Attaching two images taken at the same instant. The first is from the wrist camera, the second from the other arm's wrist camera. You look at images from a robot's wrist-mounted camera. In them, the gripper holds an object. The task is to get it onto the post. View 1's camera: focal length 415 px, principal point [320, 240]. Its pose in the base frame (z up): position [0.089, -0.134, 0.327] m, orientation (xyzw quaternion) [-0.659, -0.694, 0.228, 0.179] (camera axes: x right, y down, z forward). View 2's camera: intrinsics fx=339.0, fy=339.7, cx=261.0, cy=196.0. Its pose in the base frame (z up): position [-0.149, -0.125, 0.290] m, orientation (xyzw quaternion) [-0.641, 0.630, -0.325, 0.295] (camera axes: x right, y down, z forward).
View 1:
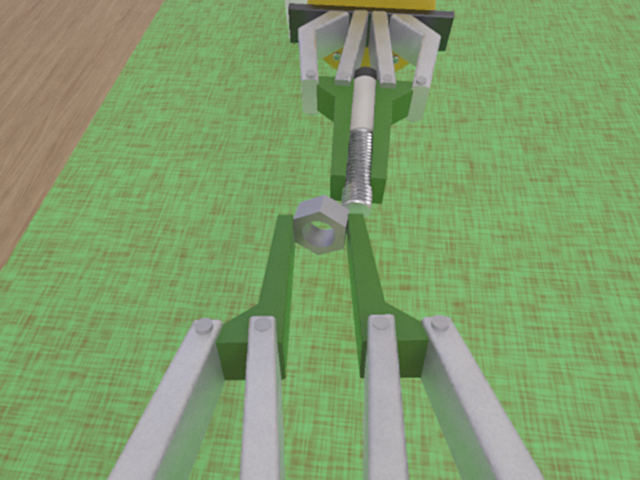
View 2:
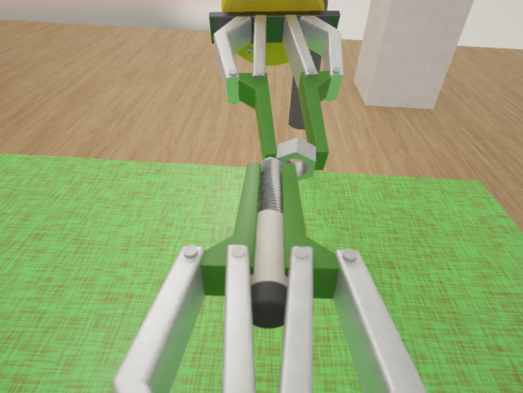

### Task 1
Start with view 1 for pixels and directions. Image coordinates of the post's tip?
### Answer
[355, 210]
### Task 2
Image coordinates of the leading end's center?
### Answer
[323, 217]
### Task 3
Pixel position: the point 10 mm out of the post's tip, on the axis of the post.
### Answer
[354, 232]
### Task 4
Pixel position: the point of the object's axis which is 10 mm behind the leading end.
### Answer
[318, 234]
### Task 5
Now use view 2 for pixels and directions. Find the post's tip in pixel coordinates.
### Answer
[270, 167]
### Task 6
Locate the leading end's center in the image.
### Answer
[295, 167]
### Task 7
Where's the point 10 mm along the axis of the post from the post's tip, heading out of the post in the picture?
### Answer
[271, 156]
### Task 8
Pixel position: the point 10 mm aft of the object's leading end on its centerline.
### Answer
[296, 153]
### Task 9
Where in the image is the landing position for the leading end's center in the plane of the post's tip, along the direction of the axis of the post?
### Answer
[295, 171]
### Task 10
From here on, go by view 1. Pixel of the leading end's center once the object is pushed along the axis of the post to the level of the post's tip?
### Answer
[324, 211]
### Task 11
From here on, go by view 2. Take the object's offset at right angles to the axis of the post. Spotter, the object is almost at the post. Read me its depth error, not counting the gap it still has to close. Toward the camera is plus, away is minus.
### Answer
-3 mm
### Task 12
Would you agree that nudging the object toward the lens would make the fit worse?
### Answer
No
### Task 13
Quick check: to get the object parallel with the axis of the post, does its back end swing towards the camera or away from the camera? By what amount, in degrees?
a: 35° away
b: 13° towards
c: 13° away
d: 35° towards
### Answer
c
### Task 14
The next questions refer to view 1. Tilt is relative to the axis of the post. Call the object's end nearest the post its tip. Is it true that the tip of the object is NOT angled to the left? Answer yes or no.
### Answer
yes
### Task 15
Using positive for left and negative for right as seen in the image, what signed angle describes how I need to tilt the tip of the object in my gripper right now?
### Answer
6°
